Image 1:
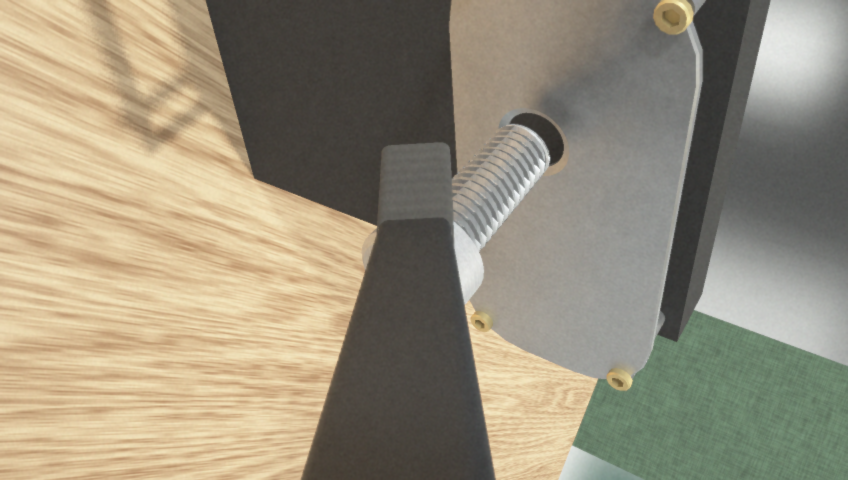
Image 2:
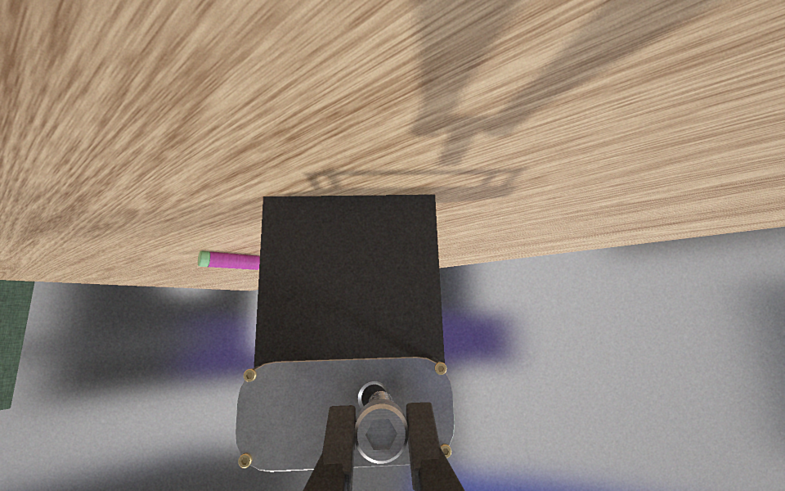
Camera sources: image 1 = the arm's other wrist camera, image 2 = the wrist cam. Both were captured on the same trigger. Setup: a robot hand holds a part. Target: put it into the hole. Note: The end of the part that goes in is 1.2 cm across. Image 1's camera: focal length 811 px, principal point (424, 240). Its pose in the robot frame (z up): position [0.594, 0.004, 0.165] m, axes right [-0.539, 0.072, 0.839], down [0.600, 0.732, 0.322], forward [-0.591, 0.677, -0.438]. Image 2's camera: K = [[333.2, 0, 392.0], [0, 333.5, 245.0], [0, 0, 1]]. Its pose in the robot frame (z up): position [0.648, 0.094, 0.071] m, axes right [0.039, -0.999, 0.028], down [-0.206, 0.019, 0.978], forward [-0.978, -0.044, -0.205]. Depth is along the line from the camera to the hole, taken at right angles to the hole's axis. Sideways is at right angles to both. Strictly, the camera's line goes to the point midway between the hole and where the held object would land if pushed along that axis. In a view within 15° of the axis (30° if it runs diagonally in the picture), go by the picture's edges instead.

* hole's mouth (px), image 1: (532, 142)
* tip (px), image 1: (522, 150)
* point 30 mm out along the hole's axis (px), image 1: (451, 236)
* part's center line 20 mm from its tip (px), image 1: (466, 213)
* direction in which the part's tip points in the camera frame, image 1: [0.54, -0.60, 0.59]
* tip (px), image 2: (380, 404)
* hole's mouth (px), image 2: (374, 398)
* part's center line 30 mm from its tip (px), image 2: (381, 426)
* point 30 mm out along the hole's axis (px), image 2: (373, 417)
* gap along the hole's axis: 6.7 mm
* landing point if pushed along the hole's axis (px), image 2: (380, 400)
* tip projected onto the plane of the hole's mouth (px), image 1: (538, 131)
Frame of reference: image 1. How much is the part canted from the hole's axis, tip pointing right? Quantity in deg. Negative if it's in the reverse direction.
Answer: 0
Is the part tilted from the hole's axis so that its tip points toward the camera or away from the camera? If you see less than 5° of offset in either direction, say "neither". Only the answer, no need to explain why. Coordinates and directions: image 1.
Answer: neither
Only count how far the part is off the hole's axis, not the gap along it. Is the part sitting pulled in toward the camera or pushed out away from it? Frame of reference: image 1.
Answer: Pulled in toward the camera, 3.2 mm.
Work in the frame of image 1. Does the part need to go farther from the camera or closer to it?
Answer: Farther from the camera, by 3.2 mm.
